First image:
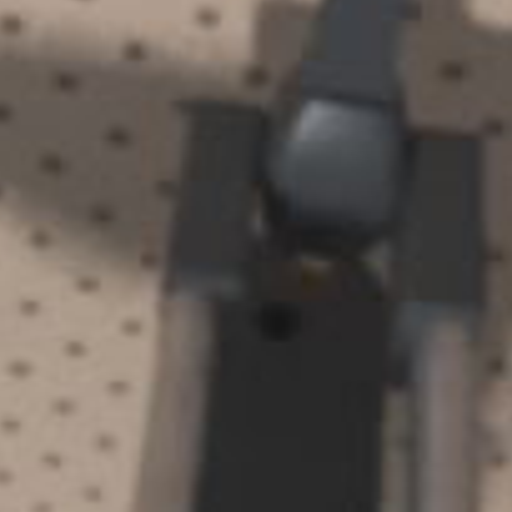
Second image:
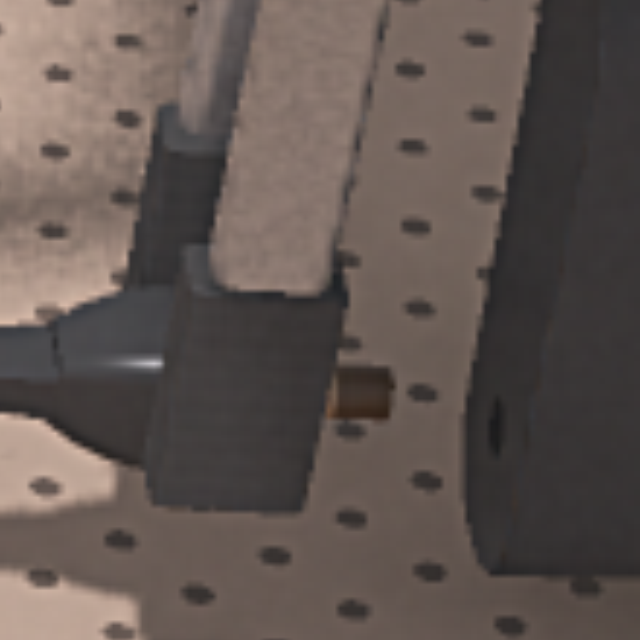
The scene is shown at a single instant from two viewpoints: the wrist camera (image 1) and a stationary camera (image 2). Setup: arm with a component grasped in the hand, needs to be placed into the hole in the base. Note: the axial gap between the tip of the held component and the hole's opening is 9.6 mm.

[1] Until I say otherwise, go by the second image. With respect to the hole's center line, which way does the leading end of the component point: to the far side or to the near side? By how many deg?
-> far side, 0.3 degrees
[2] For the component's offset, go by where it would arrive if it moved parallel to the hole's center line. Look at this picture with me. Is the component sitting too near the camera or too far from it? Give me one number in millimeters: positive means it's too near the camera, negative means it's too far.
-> -1.5 mm
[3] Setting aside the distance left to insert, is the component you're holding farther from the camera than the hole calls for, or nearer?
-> Farther
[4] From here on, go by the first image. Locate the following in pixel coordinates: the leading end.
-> [311, 279]
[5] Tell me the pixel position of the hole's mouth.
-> [279, 321]
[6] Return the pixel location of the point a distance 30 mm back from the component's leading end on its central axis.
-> [347, 83]
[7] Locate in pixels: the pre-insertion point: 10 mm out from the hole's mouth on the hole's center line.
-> [286, 263]
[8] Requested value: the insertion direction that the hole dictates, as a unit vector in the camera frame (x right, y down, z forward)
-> [-0.09, 0.69, 0.71]
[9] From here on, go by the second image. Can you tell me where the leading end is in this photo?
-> [388, 393]
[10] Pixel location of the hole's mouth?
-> [496, 428]
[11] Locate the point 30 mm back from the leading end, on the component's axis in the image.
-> [56, 372]
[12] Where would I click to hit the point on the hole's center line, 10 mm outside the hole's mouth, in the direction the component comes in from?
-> [385, 425]
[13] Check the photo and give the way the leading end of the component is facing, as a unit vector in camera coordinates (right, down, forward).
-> [1.00, 0.06, 0.06]
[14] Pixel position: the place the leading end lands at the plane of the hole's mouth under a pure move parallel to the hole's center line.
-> [494, 396]
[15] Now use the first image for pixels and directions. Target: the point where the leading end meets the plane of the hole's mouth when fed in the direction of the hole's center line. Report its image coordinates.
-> [303, 333]
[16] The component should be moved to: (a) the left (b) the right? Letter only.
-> a
